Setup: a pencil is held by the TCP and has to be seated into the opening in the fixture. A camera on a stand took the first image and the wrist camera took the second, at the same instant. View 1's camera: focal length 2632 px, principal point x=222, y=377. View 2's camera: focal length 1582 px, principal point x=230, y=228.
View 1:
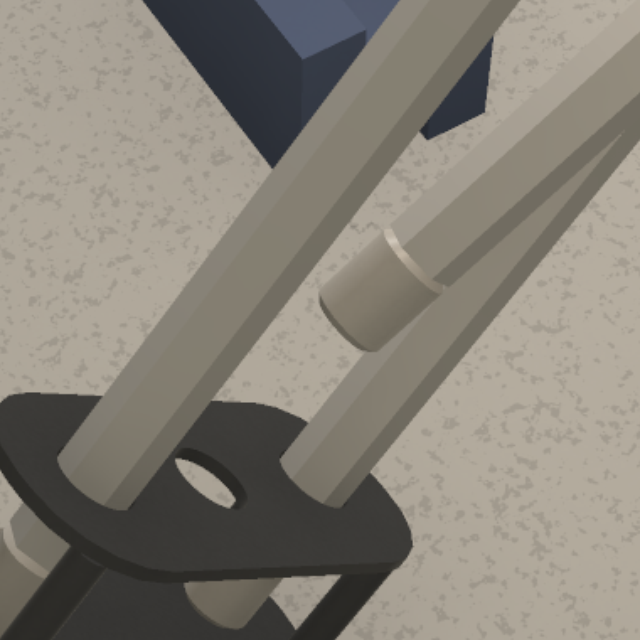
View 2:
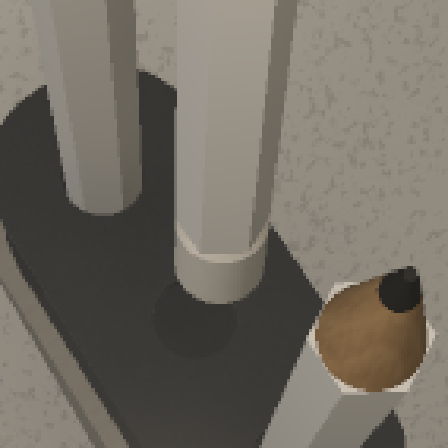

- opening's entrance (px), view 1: x=211, y=478
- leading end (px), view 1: x=343, y=325
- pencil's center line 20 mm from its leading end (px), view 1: x=464, y=215
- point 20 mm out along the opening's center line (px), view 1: x=303, y=361
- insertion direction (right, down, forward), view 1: [-0.57, 0.73, 0.37]
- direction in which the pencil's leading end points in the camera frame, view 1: [-0.71, 0.65, 0.28]
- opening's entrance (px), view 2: x=194, y=317
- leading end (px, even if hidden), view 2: x=218, y=266
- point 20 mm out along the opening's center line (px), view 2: x=198, y=281
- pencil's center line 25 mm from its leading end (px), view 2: x=226, y=161
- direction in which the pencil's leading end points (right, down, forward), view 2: [-0.04, 0.45, 0.89]
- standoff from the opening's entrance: 28 mm
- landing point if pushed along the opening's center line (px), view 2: x=211, y=317
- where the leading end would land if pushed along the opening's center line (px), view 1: x=214, y=488
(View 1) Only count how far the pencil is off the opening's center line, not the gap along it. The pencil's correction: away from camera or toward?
Away from the camera.
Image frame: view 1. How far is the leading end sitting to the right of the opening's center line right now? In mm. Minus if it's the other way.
1
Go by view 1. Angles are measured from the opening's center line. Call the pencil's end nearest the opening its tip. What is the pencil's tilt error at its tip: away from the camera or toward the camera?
The tip is off by 5.8° toward the camera.
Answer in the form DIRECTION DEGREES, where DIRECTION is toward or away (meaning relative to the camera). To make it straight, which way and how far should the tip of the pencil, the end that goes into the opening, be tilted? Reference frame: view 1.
away 5.8
